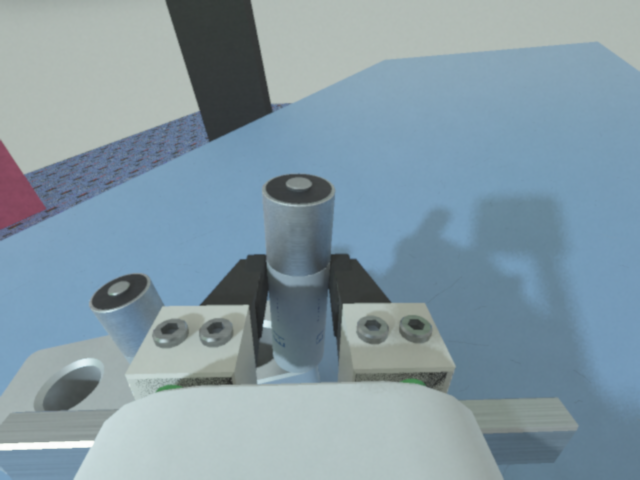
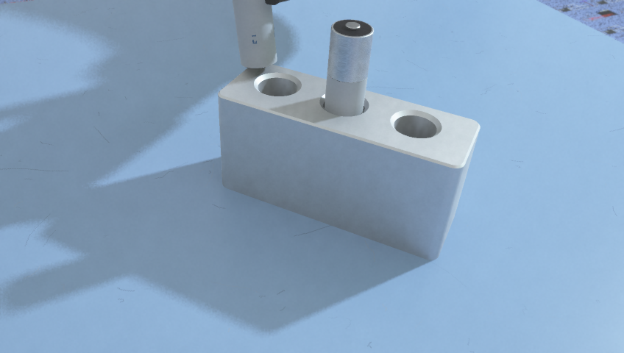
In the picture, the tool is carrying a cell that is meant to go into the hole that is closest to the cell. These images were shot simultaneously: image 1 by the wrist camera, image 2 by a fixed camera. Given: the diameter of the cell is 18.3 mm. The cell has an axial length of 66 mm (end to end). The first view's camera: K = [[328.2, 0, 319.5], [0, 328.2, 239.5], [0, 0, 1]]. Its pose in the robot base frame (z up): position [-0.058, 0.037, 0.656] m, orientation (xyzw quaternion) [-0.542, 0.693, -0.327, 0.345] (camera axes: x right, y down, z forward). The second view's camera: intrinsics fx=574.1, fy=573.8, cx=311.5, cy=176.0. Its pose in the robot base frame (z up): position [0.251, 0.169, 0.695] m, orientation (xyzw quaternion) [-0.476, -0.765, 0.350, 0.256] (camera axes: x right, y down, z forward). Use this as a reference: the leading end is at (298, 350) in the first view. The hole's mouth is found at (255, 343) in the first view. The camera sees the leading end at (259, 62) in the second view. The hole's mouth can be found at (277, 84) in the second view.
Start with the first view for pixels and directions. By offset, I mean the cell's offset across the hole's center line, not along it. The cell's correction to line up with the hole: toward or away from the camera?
Away
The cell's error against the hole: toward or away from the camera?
Toward
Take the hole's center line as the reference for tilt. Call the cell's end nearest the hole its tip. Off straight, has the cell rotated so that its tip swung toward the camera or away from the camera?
Away from the camera
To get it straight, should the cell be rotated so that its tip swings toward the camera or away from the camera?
Toward the camera
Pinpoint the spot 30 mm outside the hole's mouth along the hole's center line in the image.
(235, 285)
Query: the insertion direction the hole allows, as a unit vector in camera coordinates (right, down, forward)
[0.12, 0.83, 0.55]
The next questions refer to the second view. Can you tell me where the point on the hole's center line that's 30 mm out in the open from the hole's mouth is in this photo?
(279, 25)
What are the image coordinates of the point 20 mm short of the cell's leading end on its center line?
(254, 22)
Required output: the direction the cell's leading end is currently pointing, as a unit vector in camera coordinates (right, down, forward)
[0.06, 0.84, 0.53]
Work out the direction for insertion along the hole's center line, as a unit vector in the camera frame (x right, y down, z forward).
[-0.06, 0.78, 0.62]
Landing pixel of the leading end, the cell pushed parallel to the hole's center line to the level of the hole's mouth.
(259, 67)
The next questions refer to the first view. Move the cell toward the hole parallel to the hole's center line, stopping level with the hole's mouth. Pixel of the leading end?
(299, 355)
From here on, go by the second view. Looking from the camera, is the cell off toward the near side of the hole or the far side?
Far side
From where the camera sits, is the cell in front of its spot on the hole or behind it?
behind
